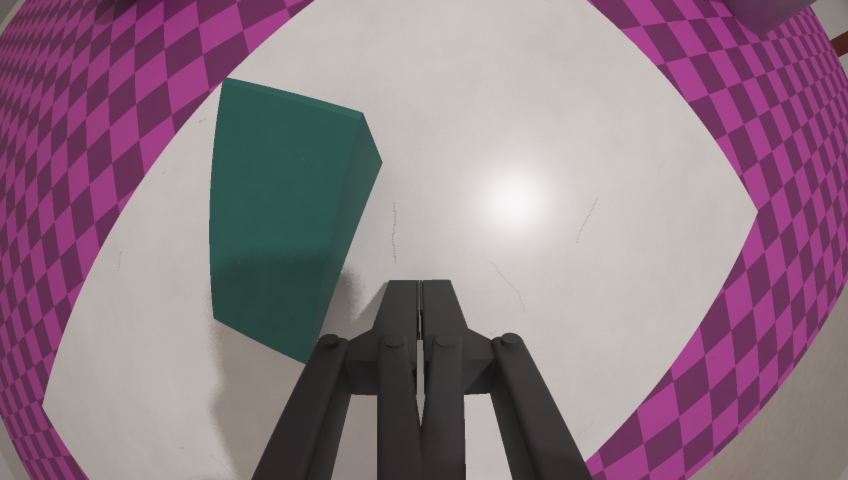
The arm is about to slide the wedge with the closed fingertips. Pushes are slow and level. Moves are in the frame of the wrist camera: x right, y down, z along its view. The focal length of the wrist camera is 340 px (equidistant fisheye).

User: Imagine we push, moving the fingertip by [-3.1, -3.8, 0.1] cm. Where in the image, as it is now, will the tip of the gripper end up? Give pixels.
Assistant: [332, 185]

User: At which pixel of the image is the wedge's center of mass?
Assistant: [285, 209]

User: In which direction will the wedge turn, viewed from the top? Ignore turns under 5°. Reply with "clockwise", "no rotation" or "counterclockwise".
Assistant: counterclockwise

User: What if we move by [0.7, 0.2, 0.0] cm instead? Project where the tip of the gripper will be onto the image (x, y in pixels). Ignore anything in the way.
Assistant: [440, 299]

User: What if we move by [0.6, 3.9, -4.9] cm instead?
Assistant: [443, 479]
